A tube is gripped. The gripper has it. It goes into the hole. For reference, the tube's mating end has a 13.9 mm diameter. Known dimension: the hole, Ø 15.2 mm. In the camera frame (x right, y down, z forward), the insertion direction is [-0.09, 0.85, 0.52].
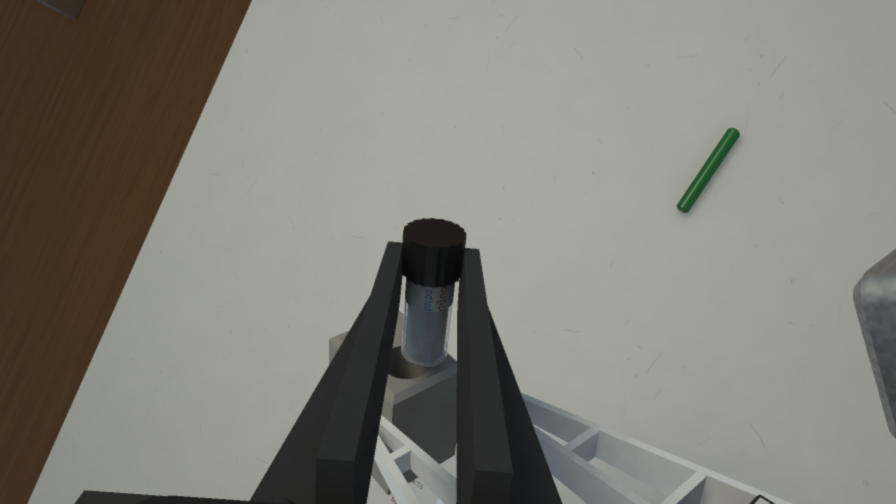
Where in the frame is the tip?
(424,353)
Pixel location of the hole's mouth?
(405,361)
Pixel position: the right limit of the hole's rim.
(430,363)
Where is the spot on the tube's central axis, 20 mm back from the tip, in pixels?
(429,298)
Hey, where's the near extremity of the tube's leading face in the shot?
(423,366)
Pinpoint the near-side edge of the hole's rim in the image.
(404,379)
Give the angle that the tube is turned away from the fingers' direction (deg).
84
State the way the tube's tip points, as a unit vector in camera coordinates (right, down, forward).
[-0.09, 0.87, 0.49]
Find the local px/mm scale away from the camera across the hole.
2.2
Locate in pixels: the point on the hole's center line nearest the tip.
(406,354)
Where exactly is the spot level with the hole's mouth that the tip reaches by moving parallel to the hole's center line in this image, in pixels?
(423,361)
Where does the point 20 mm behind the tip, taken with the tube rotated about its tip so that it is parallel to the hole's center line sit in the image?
(428,299)
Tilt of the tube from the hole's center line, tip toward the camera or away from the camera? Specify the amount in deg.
2 deg toward
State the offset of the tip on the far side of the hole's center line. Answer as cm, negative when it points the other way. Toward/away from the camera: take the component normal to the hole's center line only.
0.1
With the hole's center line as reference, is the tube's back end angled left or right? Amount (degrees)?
0 deg
